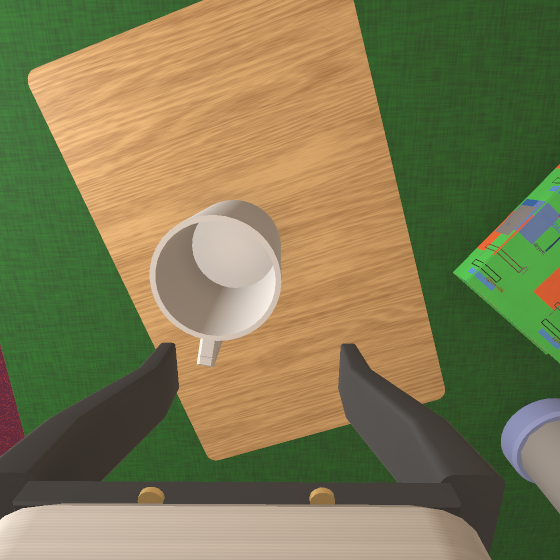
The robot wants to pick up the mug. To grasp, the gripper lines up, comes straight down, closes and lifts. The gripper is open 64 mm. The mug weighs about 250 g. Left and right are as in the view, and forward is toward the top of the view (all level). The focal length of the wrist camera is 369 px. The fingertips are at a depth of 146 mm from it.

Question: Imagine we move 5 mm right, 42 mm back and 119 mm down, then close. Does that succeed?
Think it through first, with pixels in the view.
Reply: Open fingertips: (231, 332) and (318, 333)
Their height above the table: 68 mm
Way in: a finger hits the mug at (219, 332).
Answer: No.
